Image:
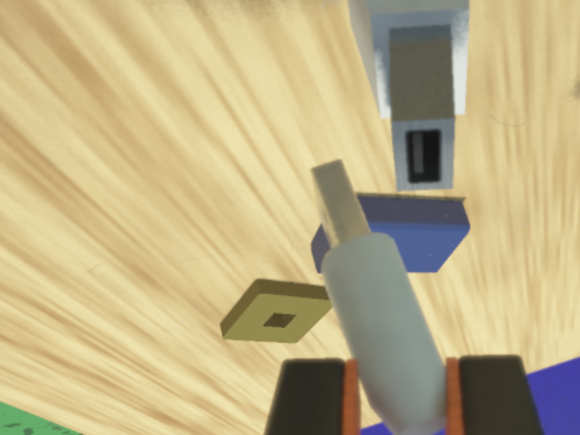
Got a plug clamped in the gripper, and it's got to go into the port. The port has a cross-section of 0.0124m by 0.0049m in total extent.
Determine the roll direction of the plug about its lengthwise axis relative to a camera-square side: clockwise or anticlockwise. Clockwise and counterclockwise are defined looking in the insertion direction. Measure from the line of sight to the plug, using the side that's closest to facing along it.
clockwise
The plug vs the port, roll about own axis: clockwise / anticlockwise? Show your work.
Across its tip, its midline runs from (314, 192) to (344, 182)
Matched to the port, that would run from (314, 193) to (344, 182)
So it's rolled about 2° clockwise
Final answer: clockwise
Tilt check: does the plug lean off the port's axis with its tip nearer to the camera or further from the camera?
nearer
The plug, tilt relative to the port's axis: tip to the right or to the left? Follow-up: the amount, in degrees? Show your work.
Tip at (329, 187)
30 mm back along its center line: (403, 380)
If it were straight, that would be at (326, 391)
The difference has a component of 76.8 px to the right
At about 7.8 px/mm, that's 76.8 / 7.8 = 9.8 mm
Its tail end leans asin(9.8 / 30) = 19° that way, so its tip points to the left
Final answer: 19° left
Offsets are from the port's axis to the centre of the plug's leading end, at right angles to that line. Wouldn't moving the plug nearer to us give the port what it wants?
No
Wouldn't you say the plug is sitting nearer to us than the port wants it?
Yes
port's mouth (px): (423, 157)
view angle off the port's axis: 53°
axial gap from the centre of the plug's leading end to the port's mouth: 12.1 mm
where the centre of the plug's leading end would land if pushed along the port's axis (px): (330, 115)
